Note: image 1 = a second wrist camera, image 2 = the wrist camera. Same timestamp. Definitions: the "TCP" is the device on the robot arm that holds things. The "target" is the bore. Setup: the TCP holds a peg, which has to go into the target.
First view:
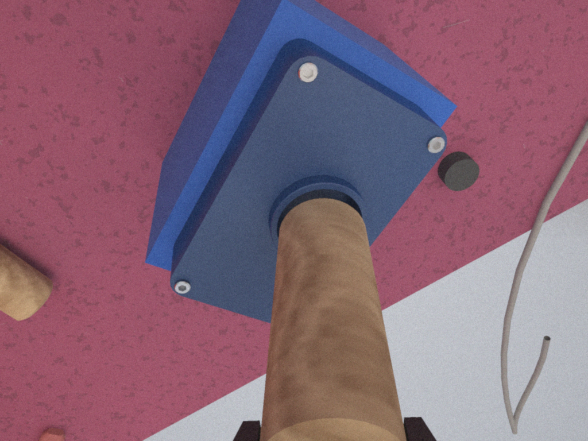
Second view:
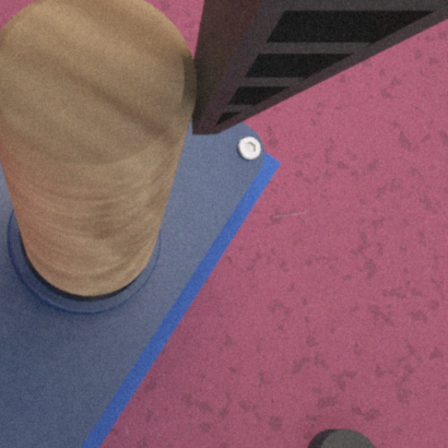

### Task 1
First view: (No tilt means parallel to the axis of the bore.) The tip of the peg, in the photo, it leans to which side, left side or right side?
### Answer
right
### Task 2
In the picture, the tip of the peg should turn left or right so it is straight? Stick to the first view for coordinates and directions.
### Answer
left
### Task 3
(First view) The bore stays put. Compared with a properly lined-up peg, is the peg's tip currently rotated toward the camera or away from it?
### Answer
The tip is rotated 5° away from the camera.
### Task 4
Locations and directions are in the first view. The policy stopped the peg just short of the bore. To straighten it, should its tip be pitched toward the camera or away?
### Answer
Its tip should be pitched toward the camera.
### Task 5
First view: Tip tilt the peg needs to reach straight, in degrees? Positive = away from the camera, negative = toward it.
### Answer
-5°
